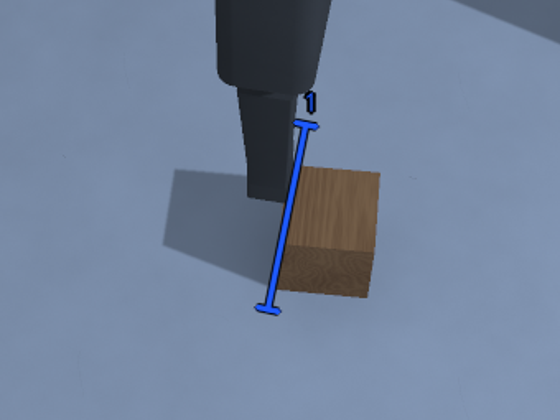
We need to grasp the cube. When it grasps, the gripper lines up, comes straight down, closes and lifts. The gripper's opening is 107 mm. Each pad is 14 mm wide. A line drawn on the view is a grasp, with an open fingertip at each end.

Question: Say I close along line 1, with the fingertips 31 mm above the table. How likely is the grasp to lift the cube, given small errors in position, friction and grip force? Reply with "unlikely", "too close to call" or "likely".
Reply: likely
